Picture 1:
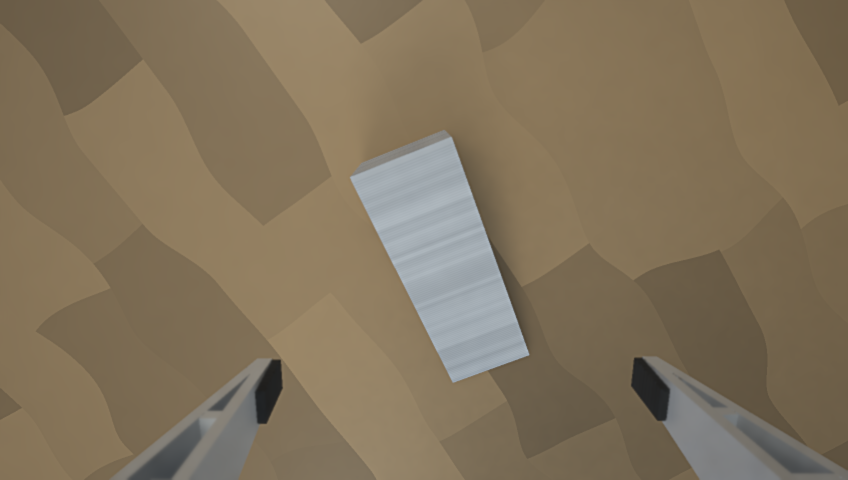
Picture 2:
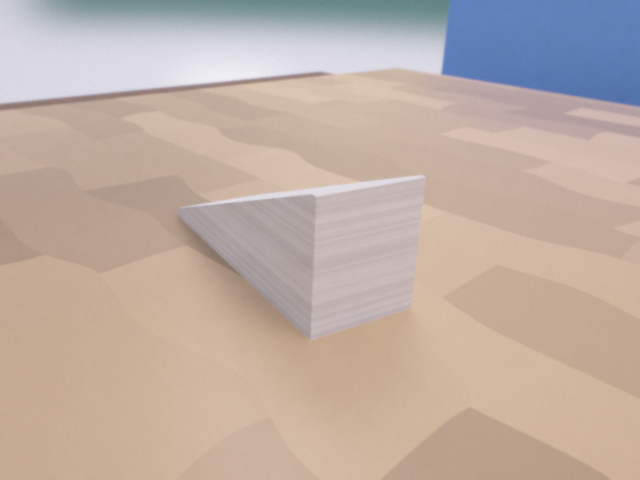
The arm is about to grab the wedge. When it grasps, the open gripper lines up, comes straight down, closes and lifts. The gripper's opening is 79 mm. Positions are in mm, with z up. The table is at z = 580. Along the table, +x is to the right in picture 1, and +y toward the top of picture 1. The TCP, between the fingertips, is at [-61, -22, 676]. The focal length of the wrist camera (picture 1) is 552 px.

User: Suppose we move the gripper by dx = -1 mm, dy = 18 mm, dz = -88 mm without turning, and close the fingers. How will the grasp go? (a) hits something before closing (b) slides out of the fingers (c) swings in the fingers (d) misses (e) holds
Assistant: e

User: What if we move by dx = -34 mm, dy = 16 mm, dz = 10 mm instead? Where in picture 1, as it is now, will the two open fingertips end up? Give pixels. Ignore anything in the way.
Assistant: [95, 326] and [490, 325]
